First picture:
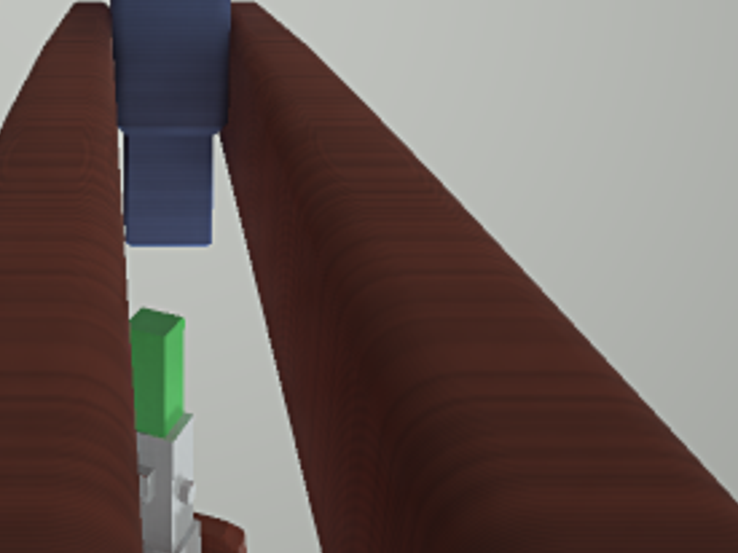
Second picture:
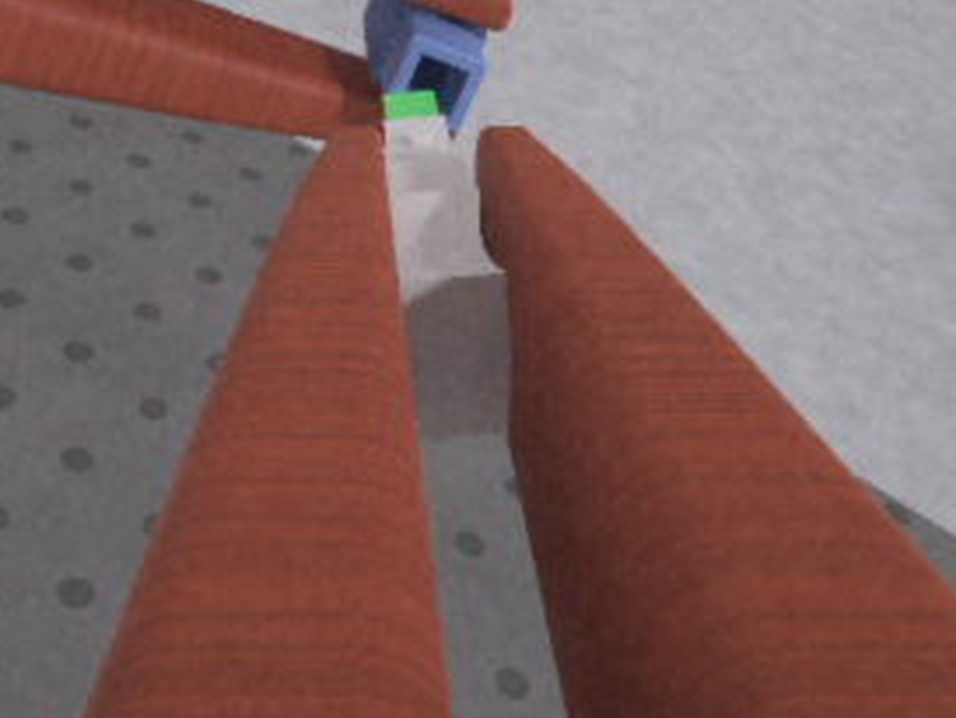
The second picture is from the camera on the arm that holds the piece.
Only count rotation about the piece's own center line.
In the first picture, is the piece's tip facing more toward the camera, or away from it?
toward
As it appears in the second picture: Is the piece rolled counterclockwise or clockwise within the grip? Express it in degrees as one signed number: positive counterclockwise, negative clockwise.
5
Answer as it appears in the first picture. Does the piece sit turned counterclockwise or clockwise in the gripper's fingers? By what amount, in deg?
5° clockwise
